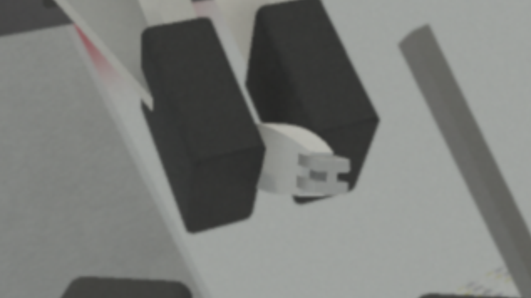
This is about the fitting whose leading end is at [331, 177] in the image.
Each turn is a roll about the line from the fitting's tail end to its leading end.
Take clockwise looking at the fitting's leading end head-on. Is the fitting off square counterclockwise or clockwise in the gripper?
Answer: Clockwise
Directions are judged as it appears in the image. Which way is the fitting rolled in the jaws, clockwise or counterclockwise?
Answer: Clockwise
